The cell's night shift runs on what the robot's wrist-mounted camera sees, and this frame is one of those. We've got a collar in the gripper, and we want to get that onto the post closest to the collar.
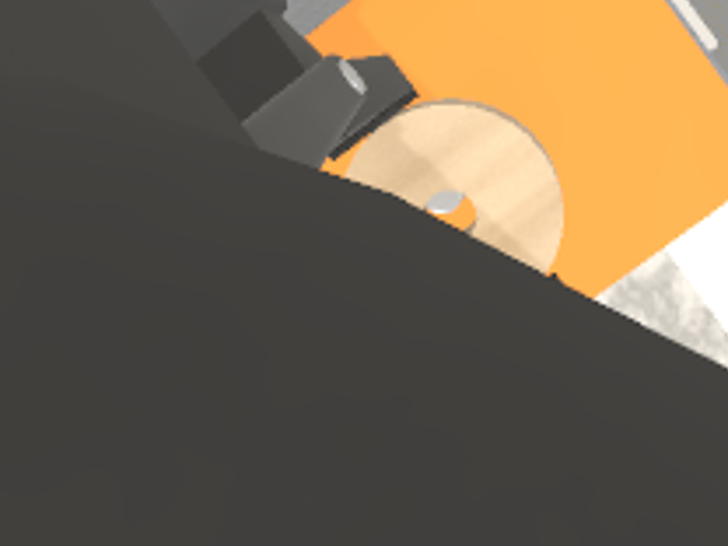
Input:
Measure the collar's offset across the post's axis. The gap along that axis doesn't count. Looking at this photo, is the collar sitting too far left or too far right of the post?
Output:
It's sitting too far right.

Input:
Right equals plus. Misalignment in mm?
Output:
2.5 mm

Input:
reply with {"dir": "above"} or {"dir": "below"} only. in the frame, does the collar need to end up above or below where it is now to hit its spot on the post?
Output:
{"dir": "above"}

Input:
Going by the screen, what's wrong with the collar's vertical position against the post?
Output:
It's low

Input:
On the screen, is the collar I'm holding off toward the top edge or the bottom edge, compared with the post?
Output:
bottom
